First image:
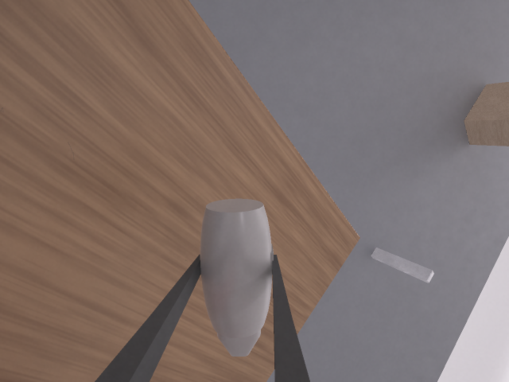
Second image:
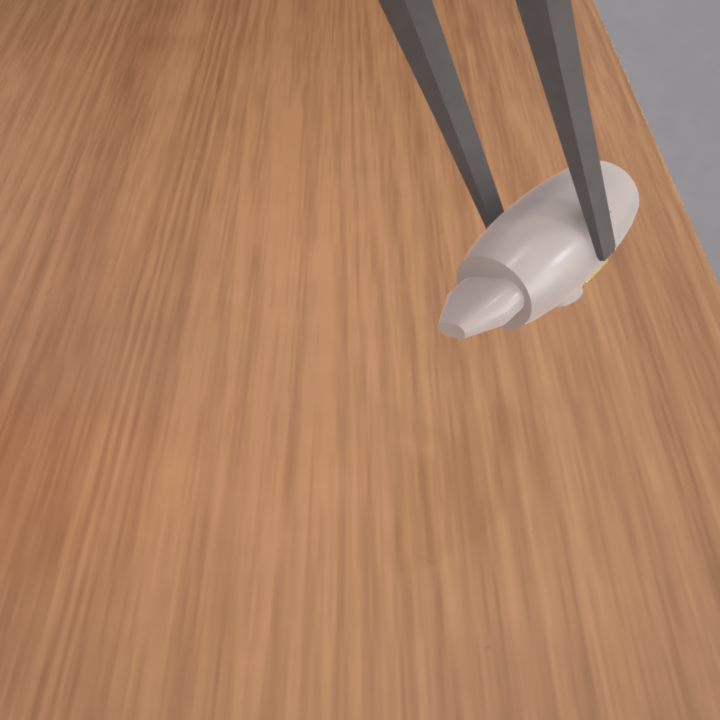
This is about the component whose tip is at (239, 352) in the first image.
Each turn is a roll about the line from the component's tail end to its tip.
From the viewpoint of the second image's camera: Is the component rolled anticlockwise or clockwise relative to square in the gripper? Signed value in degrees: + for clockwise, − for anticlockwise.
+3
